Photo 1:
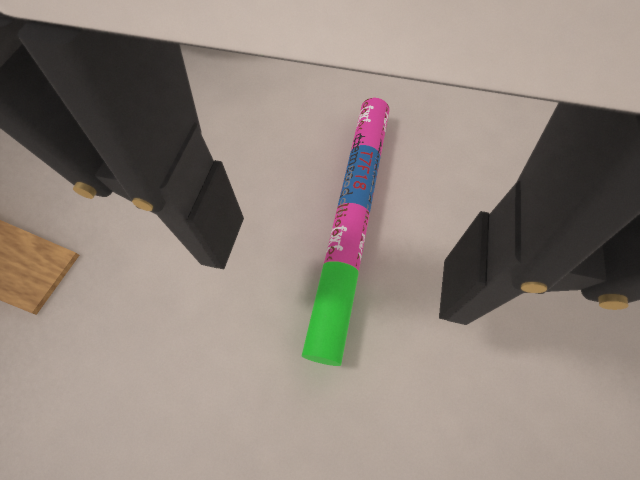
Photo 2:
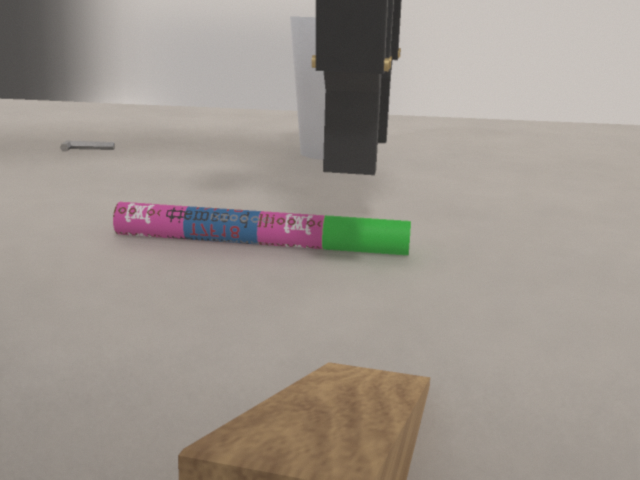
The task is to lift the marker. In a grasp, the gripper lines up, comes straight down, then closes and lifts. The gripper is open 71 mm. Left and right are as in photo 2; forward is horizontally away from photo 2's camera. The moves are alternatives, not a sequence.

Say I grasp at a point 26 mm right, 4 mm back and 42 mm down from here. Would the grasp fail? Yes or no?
No

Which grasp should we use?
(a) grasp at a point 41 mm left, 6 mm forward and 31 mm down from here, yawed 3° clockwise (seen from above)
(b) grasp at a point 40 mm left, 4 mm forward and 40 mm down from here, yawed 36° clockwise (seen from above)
(b)

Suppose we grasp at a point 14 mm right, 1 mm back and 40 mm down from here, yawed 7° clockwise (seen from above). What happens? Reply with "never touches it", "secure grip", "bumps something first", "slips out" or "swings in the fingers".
secure grip

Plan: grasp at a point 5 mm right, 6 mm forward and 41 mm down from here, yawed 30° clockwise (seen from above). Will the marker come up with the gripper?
Yes.

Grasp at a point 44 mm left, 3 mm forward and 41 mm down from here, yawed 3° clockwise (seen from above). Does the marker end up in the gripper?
Yes

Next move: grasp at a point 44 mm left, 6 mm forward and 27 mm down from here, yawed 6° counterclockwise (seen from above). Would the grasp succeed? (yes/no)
no

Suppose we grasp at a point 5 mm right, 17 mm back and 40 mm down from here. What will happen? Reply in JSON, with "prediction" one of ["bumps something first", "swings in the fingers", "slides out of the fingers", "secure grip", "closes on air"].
{"prediction": "secure grip"}
